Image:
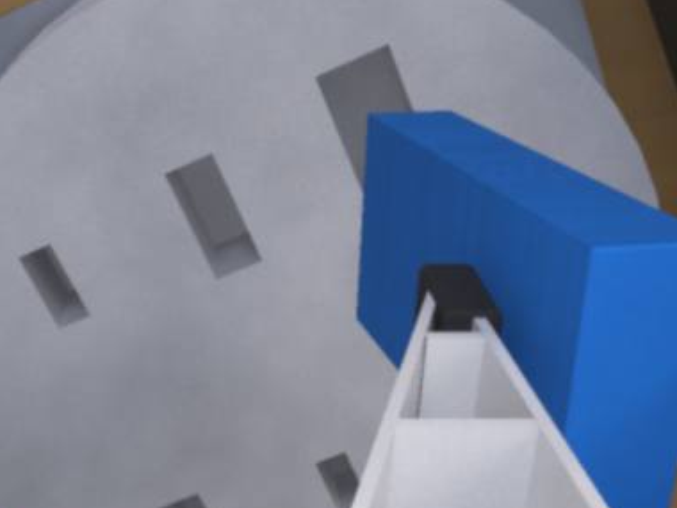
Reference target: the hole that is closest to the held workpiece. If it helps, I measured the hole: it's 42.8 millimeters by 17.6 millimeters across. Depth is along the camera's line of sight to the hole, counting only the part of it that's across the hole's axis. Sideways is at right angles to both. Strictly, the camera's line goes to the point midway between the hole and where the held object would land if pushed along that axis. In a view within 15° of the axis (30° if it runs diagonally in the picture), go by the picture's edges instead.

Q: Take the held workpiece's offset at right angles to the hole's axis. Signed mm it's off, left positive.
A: 4.2 mm

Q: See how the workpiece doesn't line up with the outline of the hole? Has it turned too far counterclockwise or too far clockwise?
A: clockwise

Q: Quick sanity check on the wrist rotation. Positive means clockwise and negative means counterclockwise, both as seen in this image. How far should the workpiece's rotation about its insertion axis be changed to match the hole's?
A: -25°

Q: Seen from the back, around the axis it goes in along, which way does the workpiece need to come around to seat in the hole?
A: Counterclockwise

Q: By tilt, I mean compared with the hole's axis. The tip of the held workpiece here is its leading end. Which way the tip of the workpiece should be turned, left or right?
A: It should be turned to the right.

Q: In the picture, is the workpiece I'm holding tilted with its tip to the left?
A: Yes
